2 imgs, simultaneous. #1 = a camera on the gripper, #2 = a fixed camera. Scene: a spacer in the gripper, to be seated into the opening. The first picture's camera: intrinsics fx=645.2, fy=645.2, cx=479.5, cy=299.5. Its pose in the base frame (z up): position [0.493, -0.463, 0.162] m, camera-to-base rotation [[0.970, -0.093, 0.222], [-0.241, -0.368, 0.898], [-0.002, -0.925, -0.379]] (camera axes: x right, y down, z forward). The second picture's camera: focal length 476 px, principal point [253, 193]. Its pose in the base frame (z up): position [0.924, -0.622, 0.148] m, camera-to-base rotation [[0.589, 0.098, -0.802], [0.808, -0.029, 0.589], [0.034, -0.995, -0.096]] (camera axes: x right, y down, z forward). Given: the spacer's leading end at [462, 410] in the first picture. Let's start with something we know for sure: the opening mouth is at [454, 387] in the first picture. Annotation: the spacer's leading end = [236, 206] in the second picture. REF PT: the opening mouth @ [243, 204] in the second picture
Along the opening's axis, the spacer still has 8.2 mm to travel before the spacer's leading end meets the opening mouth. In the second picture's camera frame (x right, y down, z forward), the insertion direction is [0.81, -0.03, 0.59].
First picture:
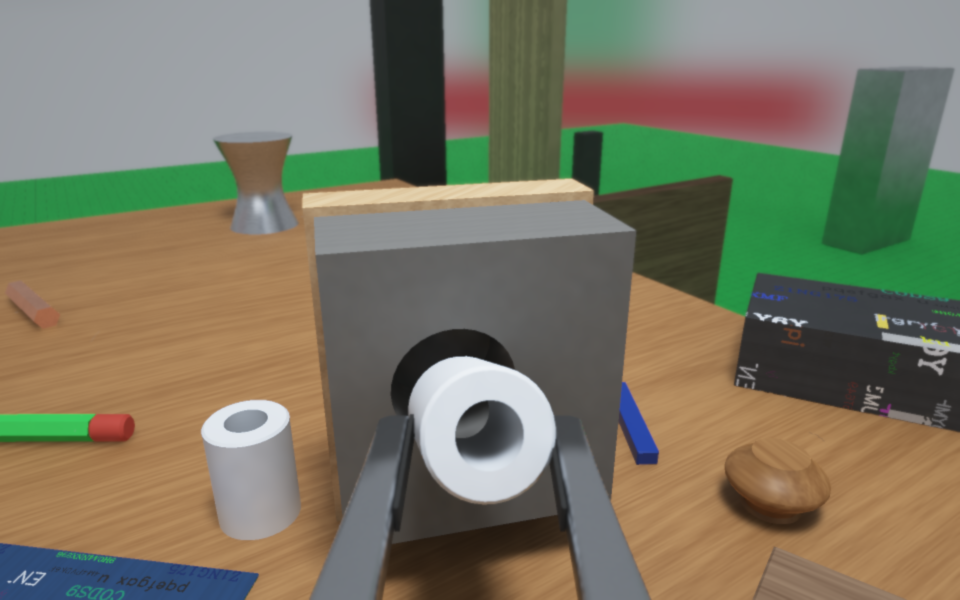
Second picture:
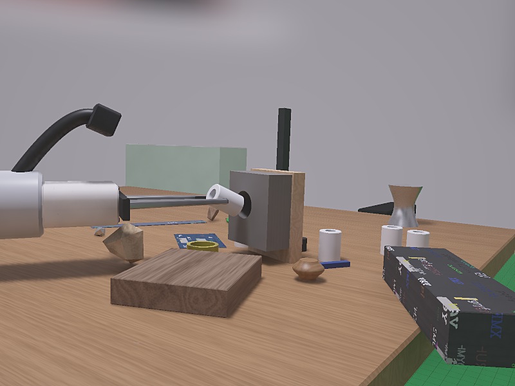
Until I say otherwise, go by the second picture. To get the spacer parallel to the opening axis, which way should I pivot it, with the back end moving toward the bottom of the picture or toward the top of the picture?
down
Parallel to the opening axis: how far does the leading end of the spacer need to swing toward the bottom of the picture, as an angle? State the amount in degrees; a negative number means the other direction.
-24.2
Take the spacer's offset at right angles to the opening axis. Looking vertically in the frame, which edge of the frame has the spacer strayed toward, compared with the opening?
The bottom edge
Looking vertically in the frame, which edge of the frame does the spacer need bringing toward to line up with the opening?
The top edge
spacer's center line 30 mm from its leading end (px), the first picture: [487, 433]
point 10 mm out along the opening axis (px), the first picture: [464, 410]
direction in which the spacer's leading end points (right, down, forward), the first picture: [-0.17, 0.04, 0.98]
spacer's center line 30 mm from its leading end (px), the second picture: [213, 195]
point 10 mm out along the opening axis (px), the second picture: [235, 205]
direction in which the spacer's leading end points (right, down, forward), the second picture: [0.75, 0.38, 0.54]
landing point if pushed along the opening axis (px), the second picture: [243, 205]
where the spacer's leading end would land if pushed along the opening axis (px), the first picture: [454, 391]
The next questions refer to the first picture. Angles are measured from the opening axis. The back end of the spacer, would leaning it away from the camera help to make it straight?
Yes
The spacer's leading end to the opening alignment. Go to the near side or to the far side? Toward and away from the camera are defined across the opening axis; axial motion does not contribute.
near side
